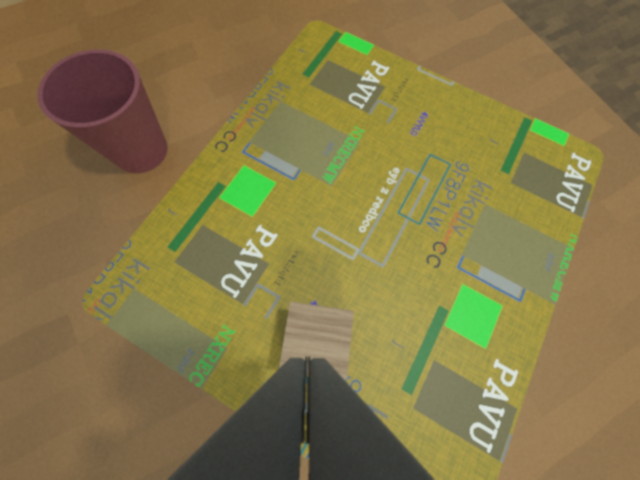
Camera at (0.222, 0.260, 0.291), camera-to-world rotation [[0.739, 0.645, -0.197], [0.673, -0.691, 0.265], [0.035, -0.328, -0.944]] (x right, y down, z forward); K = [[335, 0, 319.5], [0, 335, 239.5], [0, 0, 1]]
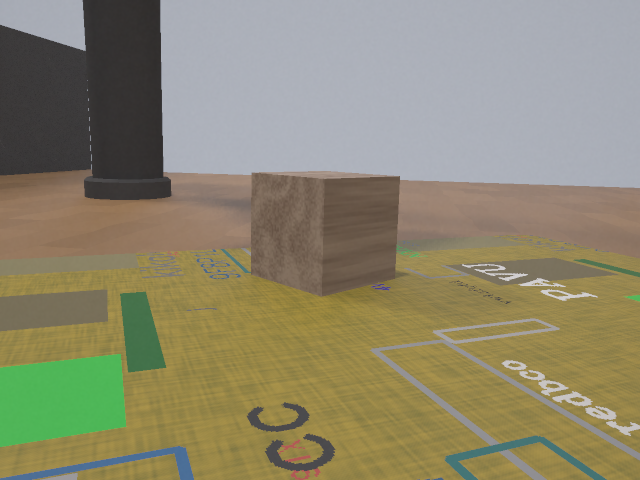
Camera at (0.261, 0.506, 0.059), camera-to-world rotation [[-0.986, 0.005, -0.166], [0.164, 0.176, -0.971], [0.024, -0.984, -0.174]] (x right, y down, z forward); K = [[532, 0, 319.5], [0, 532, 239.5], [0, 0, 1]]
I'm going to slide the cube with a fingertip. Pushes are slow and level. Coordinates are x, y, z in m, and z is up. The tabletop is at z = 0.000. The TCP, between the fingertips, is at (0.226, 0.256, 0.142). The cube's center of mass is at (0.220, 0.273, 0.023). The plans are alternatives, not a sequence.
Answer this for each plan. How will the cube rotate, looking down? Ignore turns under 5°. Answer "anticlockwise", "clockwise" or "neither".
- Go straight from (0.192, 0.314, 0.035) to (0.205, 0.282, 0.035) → anticlockwise
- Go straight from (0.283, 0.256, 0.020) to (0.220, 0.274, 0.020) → anticlockwise
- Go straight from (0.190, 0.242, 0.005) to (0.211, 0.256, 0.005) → anticlockwise
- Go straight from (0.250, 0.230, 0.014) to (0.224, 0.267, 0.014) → neither
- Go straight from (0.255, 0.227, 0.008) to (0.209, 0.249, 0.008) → clockwise
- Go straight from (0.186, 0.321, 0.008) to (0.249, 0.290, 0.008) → clockwise
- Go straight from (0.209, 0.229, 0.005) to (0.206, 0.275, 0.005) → clockwise
